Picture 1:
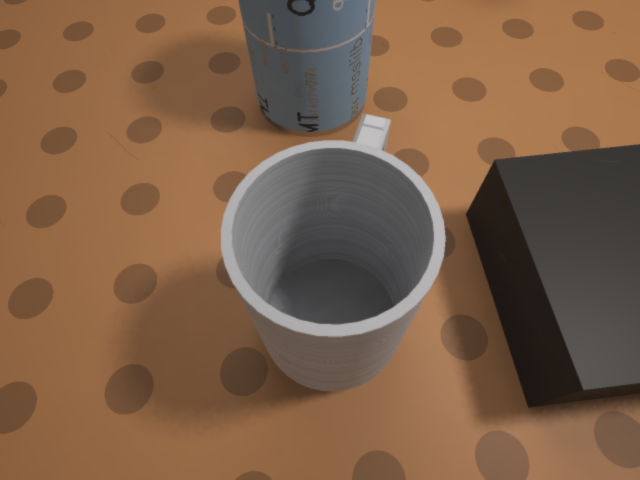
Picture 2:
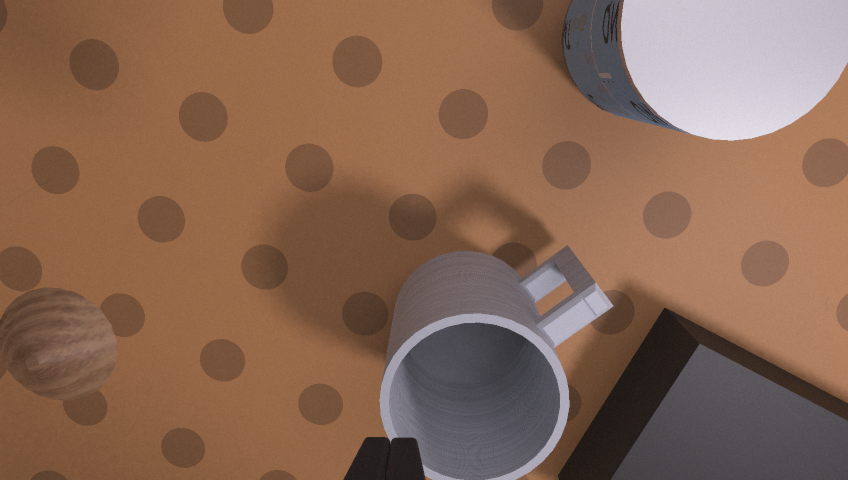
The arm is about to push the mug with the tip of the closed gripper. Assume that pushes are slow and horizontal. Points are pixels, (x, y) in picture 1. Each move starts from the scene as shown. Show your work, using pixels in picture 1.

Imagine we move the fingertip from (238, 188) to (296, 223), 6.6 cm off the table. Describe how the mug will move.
Center of mass: (335, 275)
Looking along the push, its line passes 0.1 cm left of the center of mass.
That leaves almost no lever to turn it.
Answer: It slides along with almost no turn.

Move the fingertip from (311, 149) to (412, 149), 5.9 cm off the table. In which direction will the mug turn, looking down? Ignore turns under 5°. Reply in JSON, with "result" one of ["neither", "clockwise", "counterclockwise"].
Center of mass: (335, 275)
Looking along the push, its line passes 5.5 cm left of the center of mass.
Pushing on the left turns it clockwise.
Answer: {"result": "clockwise"}
